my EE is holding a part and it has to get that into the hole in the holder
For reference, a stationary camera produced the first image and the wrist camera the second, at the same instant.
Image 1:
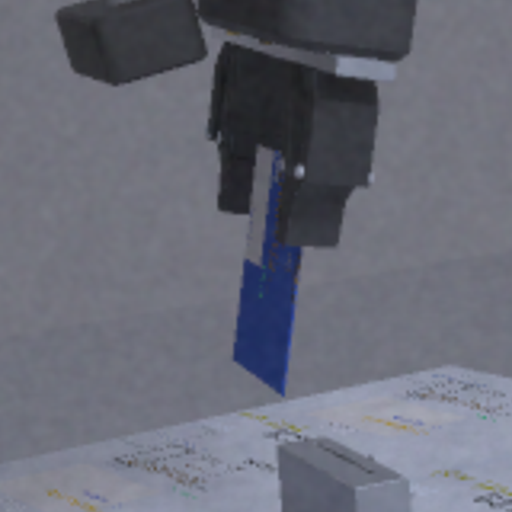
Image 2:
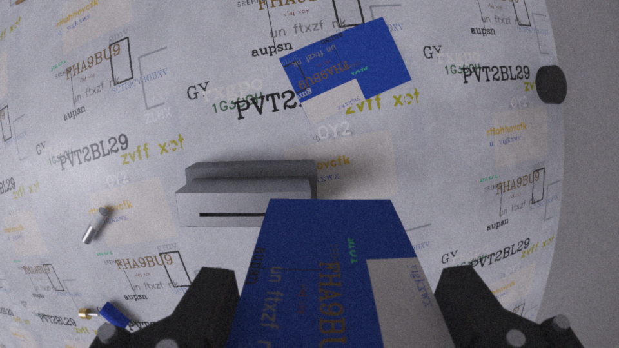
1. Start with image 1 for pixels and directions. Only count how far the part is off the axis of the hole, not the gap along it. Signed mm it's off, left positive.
29.3 mm

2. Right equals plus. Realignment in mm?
29.3 mm

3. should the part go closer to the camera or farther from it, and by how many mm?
closer to the camera, 33.4 mm

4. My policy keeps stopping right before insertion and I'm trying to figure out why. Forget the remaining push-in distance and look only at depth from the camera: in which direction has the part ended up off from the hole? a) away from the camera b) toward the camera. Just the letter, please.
a

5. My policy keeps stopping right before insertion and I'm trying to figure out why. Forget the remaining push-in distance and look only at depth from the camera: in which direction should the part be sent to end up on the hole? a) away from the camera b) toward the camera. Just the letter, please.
b

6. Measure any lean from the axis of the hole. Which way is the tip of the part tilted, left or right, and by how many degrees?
Left, 12 degrees

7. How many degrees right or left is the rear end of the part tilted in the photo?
12° right.

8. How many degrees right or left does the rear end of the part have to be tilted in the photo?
12° left.
